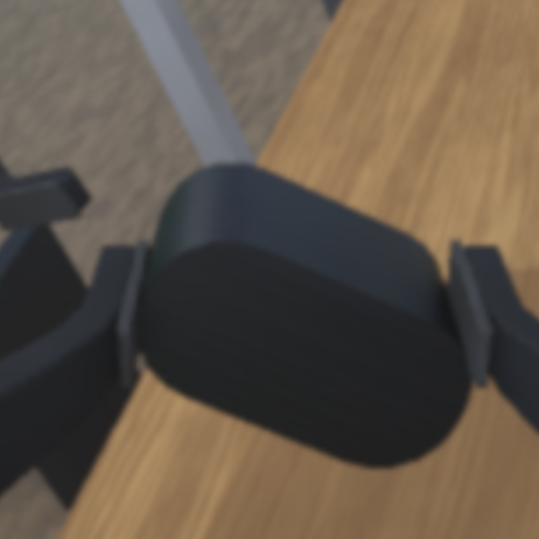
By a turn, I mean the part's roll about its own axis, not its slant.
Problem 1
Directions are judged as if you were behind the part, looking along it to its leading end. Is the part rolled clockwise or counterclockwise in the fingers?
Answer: clockwise

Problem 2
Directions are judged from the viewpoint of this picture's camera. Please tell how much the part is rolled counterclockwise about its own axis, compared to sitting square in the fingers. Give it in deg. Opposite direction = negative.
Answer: -26

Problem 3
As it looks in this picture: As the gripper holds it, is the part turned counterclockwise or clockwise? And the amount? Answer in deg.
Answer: clockwise, 26 deg

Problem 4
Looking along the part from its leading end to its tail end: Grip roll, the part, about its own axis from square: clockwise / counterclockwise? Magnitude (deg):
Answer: counterclockwise, 26 deg
